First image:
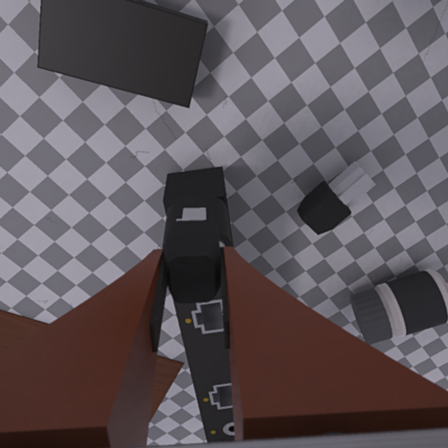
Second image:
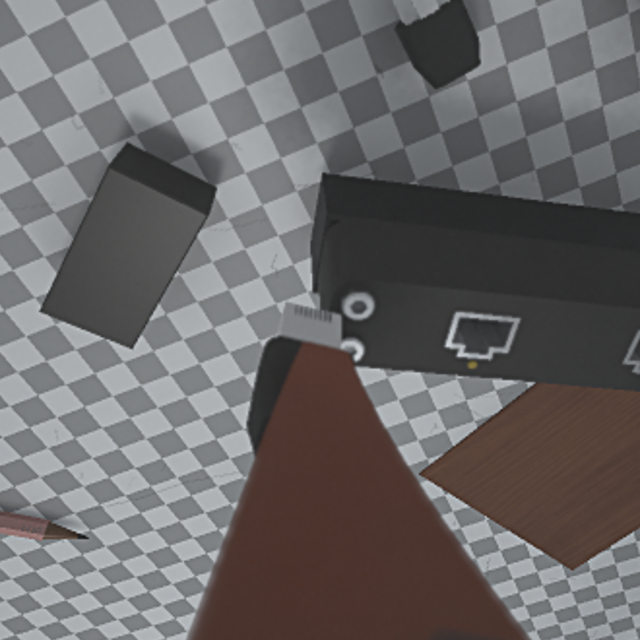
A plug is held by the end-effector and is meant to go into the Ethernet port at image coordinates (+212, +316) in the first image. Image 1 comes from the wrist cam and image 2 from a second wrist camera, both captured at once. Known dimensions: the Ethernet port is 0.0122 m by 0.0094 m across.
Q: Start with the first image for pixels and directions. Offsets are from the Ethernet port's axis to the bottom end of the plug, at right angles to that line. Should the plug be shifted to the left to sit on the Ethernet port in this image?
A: No
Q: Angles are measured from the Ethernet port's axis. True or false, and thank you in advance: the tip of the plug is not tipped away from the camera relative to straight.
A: False
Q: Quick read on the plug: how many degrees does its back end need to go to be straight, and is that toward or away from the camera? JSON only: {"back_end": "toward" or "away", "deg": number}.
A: {"back_end": "away", "deg": 4}
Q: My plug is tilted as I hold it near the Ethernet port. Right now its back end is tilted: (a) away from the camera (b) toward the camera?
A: b
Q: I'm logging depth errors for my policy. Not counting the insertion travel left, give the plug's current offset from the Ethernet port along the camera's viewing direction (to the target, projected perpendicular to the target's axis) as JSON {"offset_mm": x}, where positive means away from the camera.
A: {"offset_mm": -37}
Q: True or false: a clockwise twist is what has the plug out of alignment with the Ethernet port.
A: True
